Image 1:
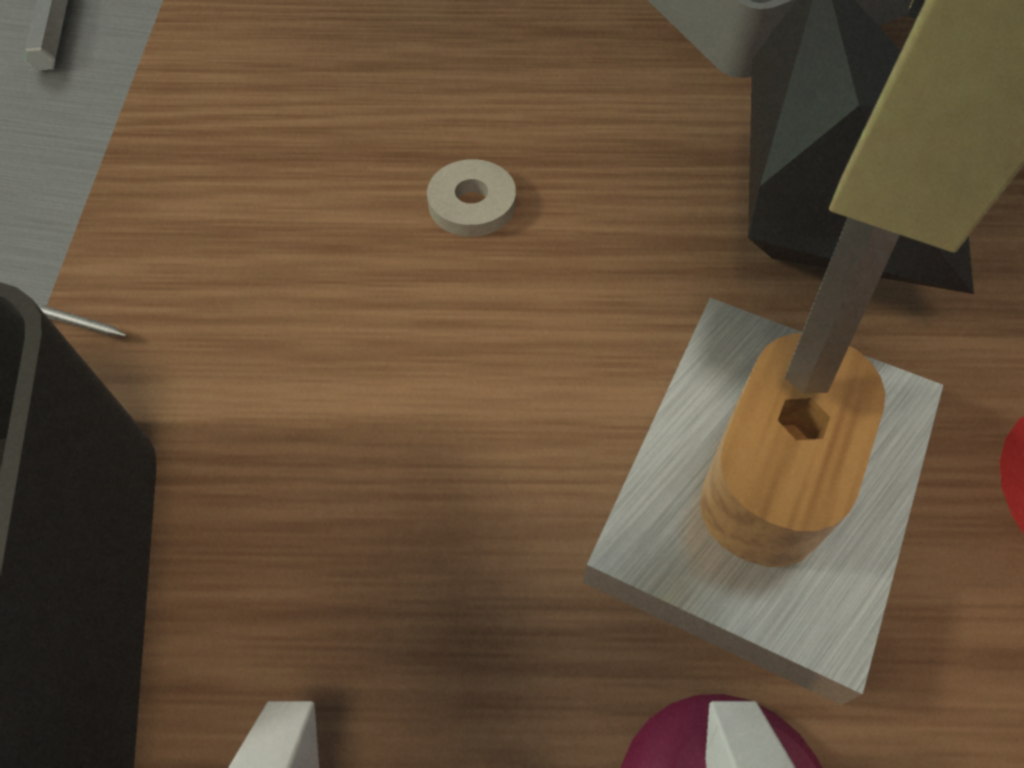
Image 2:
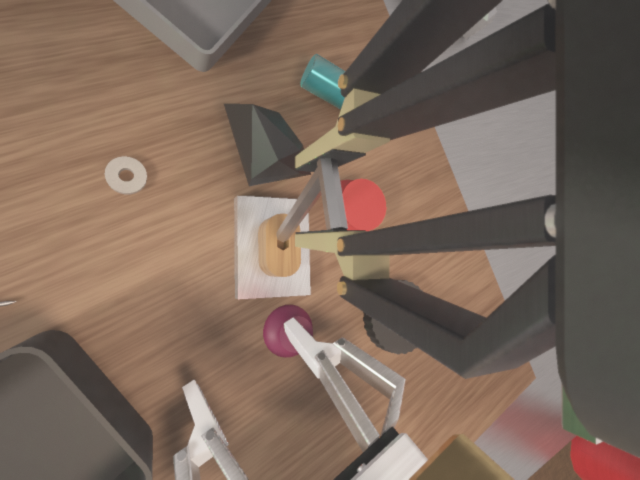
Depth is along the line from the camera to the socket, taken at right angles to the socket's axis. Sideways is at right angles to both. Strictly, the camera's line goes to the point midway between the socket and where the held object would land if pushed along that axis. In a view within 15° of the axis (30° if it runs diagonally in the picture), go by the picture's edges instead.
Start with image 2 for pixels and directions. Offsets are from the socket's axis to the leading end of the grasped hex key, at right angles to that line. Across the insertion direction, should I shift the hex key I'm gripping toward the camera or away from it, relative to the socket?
I should shift it away from the camera.
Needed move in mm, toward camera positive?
-1.2 mm
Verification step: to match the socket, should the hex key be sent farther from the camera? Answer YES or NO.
YES
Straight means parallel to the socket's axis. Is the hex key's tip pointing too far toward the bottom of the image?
Yes
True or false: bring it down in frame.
True
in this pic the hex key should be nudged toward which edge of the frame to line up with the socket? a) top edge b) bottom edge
b
